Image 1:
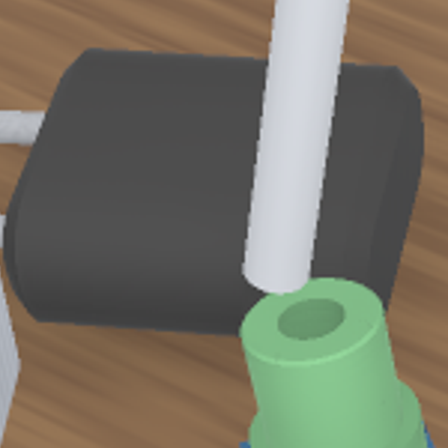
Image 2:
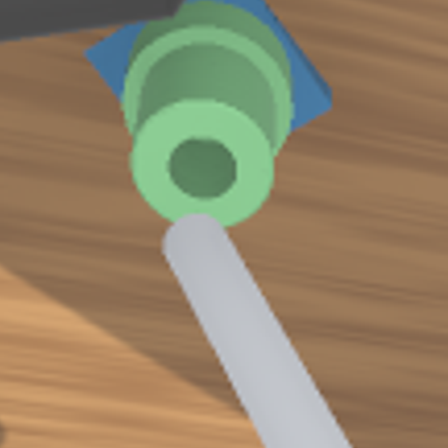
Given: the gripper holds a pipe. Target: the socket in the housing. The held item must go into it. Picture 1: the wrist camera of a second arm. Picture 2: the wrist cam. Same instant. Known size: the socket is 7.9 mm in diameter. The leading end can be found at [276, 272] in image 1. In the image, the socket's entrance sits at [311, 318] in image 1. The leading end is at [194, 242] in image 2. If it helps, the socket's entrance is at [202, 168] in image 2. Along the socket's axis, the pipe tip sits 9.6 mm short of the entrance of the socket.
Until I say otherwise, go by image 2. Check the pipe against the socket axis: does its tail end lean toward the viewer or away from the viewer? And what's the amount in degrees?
4 degrees toward

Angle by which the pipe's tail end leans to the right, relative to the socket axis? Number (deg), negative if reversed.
17

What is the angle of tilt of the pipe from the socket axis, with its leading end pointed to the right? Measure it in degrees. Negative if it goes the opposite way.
-17

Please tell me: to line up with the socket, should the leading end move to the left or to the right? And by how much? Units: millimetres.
0.2 mm right

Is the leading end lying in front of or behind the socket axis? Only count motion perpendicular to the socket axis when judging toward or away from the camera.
Behind

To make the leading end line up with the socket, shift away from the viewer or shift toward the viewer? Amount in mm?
4.3 mm toward
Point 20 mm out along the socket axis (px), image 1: [278, 173]
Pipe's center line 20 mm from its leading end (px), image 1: [295, 126]
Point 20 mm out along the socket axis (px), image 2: [195, 257]
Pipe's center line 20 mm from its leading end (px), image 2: [243, 331]
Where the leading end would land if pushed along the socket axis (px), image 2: [198, 201]
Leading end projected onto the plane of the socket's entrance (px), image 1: [292, 340]

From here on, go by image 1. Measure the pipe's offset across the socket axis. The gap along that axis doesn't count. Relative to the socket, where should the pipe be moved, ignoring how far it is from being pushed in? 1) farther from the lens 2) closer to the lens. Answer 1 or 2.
1

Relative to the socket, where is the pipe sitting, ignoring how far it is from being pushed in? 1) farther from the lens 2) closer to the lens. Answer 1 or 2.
2
